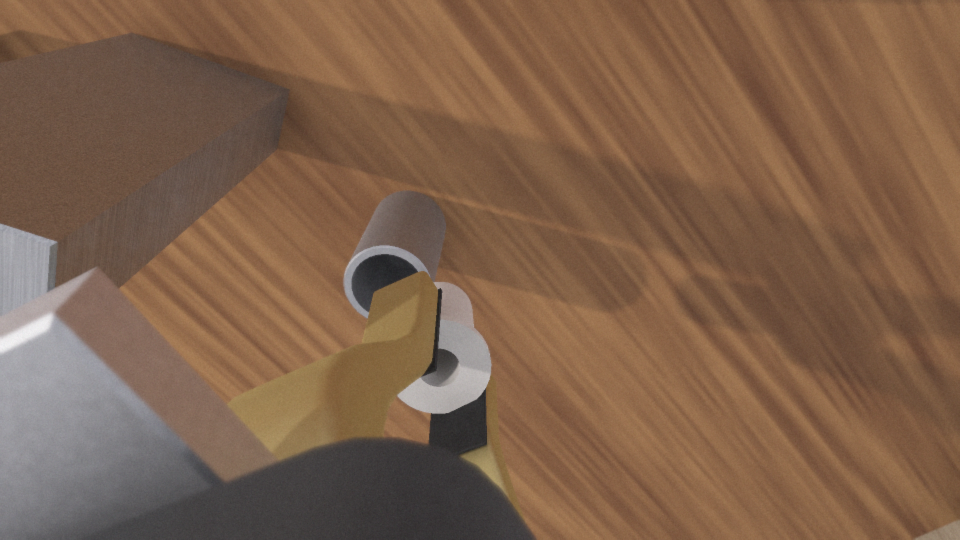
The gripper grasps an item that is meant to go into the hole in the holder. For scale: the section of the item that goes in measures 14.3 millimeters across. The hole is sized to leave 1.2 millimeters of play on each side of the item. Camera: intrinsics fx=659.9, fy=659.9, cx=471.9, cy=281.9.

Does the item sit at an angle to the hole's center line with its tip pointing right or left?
left
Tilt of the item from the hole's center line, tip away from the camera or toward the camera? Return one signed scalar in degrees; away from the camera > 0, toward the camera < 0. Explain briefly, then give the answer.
If it were straight, the item would be seen about 30° from end-on
It's seen about 23° from end-on
Its back end leans 30 - 23 = 7° toward the camera, so its tip points away from the camera
Final answer: 7
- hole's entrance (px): (387, 287)
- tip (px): (440, 312)
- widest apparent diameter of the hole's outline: 73 px
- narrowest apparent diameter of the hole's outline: 63 px
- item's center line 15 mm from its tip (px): (439, 341)
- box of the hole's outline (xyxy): [351, 254, 423, 318]
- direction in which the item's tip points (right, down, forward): [-0.04, -0.34, 0.94]
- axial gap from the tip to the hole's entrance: 7.4 mm
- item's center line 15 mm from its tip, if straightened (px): (433, 348)
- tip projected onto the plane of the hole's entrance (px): (443, 296)
